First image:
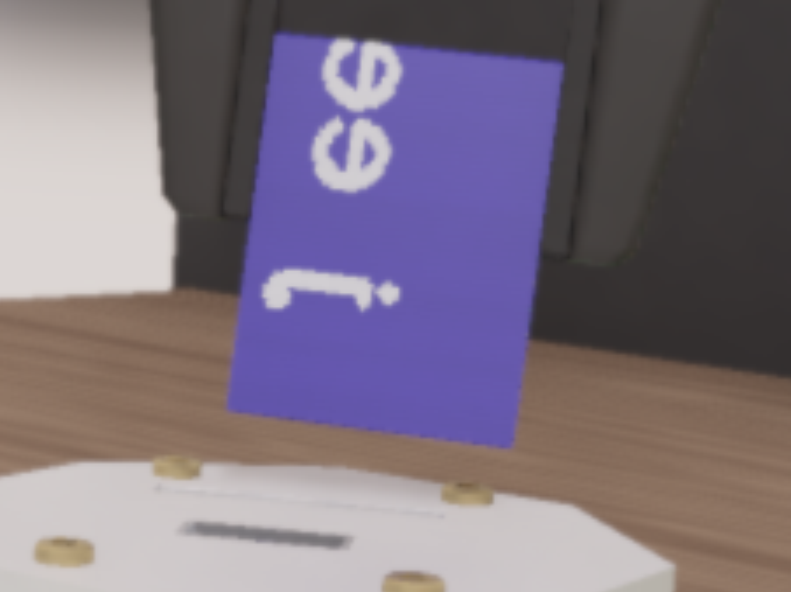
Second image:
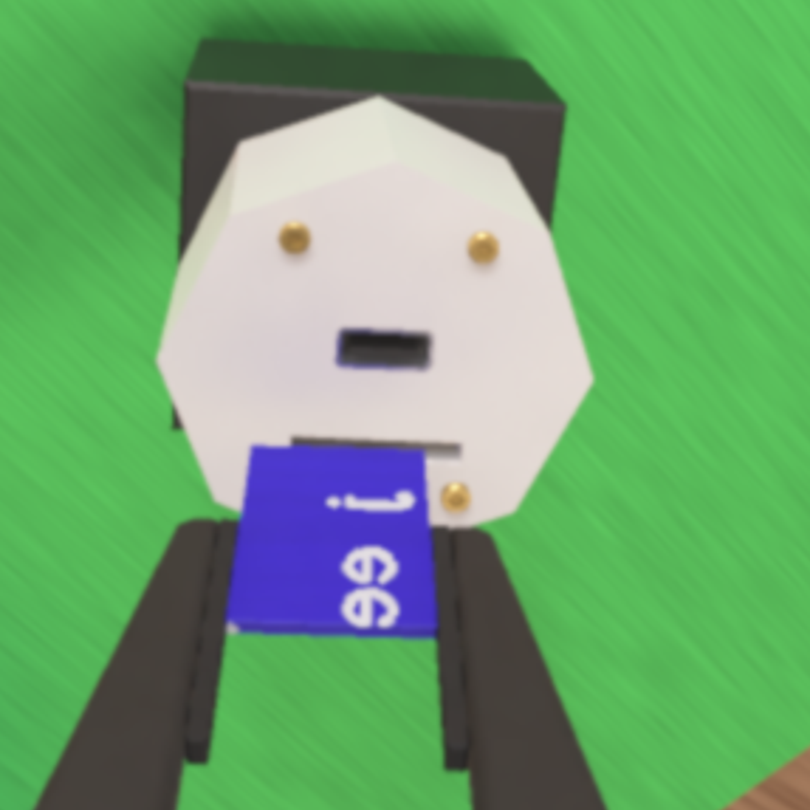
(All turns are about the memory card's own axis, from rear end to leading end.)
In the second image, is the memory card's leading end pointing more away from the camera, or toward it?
Away
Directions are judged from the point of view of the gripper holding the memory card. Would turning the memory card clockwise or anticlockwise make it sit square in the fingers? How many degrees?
0 deg
